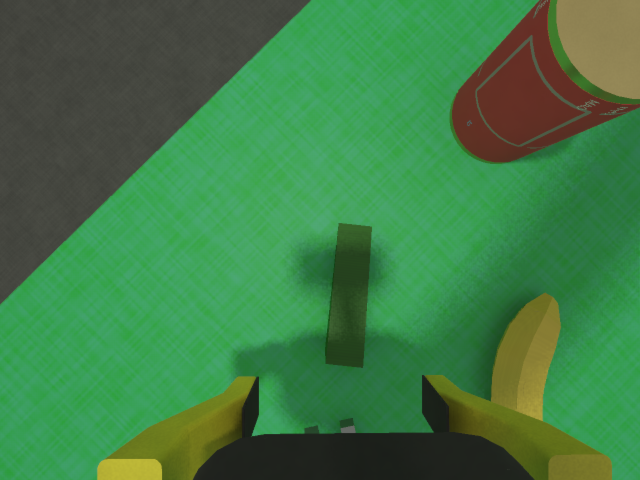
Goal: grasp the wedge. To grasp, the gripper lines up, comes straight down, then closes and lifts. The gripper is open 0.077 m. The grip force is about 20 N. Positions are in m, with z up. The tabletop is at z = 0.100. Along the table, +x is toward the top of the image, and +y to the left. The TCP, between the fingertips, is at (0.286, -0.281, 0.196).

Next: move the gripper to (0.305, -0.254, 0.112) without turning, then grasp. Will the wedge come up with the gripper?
No
